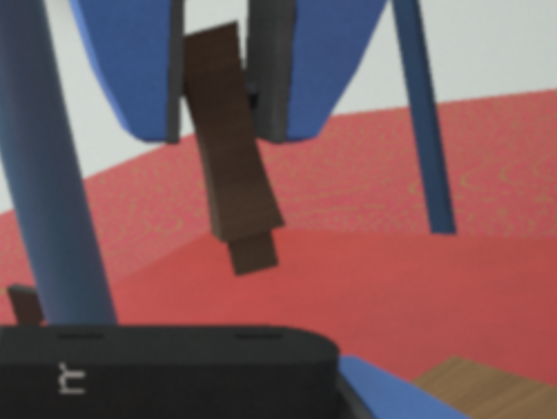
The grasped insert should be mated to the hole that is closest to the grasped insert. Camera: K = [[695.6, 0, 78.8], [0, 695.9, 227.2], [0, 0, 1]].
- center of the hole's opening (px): [258, 336]
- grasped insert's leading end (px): [257, 270]
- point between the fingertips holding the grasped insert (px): [212, 138]
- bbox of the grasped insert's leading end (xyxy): [234, 263, 280, 277]
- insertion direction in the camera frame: [0.00, 0.98, 0.18]
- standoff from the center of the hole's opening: 0.9 cm
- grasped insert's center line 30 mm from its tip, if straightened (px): [267, 46]
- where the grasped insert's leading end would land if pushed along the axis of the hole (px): [254, 332]

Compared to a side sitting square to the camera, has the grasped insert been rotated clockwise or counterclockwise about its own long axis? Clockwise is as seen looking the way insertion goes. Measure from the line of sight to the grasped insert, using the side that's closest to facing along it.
counterclockwise

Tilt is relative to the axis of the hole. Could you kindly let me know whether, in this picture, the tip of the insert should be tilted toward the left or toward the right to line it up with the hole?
The tip should be tilted toward the left.

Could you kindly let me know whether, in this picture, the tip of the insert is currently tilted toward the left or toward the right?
The tip is tilted toward the right.

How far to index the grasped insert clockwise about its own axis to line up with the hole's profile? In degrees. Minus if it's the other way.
0

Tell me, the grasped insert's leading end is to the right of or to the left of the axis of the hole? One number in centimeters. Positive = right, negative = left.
-0.1

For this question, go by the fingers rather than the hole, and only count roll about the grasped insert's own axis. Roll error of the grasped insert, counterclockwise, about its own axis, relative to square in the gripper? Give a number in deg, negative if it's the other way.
-3
